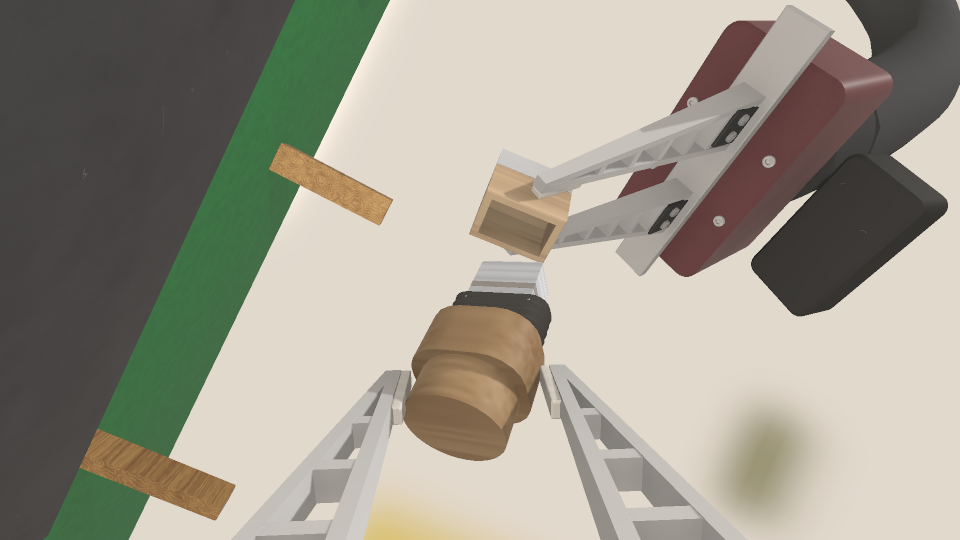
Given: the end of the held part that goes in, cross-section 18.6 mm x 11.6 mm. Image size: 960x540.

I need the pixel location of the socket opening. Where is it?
(516, 229)
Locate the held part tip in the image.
(516, 275)
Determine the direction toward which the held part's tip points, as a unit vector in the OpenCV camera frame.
[0.31, -0.63, 0.71]
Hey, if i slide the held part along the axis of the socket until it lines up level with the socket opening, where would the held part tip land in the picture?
(524, 243)
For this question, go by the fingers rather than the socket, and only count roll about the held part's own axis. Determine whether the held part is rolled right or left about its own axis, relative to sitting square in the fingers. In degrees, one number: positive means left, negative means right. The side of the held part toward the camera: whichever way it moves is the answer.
12.5
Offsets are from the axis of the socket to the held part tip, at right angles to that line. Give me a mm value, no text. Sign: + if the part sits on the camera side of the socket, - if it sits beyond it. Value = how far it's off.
-4.7
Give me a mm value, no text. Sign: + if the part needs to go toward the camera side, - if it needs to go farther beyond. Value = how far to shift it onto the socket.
4.7
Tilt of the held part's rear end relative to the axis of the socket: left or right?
left
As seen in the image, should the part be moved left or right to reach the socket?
Left
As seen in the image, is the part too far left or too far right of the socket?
Too far right
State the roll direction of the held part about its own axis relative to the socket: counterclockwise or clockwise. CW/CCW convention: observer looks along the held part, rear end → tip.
counterclockwise
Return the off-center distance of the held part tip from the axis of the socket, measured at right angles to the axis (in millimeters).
6.1 mm
